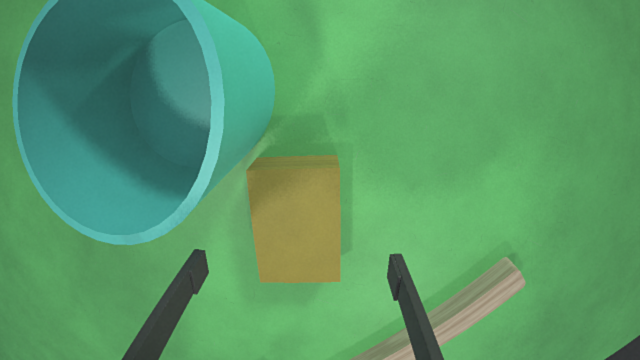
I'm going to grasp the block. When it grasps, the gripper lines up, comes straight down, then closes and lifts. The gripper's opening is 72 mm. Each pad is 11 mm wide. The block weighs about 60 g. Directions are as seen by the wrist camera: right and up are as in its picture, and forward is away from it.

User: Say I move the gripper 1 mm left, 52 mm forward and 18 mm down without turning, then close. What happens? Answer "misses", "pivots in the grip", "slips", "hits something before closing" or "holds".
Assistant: holds
